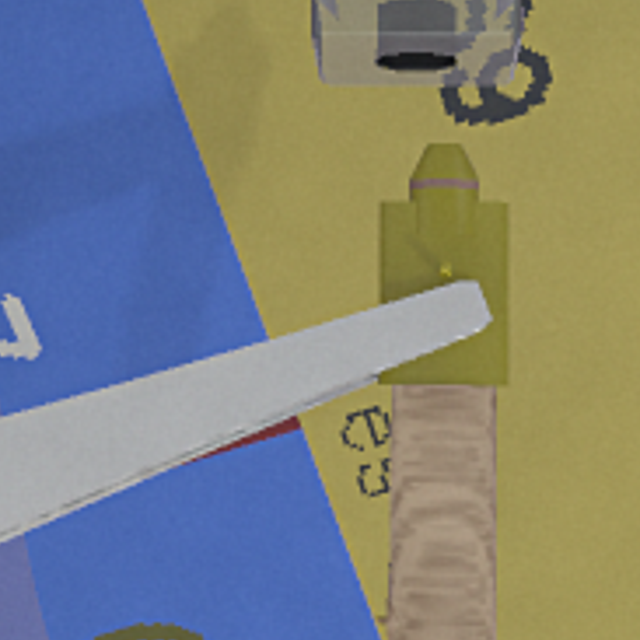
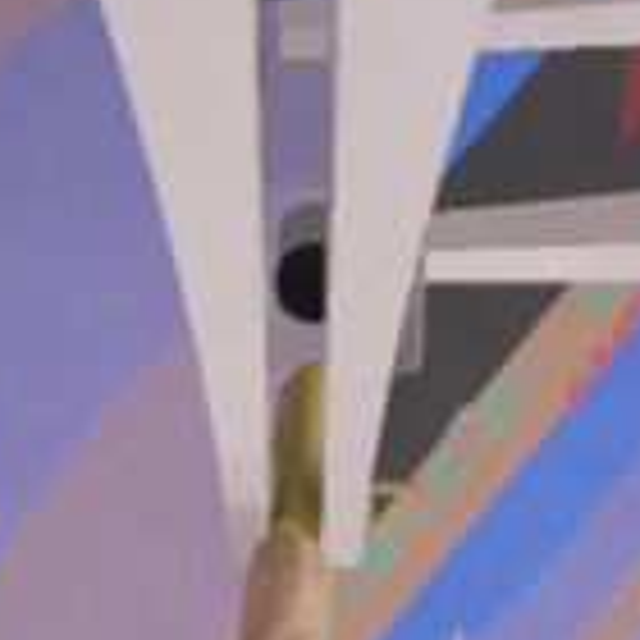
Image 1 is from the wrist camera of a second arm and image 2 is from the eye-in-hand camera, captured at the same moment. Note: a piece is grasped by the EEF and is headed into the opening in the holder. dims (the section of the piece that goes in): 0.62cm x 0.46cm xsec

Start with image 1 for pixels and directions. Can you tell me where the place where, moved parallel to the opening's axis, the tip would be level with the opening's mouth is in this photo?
[444, 62]

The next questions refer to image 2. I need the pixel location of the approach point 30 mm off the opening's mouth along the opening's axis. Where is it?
[316, 568]

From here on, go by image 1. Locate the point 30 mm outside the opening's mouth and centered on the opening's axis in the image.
[414, 401]

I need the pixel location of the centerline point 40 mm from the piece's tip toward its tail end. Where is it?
[442, 612]

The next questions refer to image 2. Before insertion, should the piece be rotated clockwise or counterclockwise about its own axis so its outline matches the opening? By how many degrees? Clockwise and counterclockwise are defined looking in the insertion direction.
Counterclockwise, 0.4 degrees

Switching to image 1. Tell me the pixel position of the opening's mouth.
[416, 62]

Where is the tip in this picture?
[444, 145]

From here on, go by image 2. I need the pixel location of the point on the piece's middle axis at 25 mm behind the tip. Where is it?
[283, 622]

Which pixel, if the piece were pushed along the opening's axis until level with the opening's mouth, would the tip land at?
[313, 311]

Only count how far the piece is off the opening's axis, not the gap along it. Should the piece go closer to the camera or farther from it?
Closer

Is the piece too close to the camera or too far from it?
Too far

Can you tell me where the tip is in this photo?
[314, 377]

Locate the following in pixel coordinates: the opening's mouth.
[314, 283]

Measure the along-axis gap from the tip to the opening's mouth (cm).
0.8 cm

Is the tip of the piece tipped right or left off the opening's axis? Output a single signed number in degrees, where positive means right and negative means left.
+4.9

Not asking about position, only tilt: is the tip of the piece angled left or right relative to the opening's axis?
Right
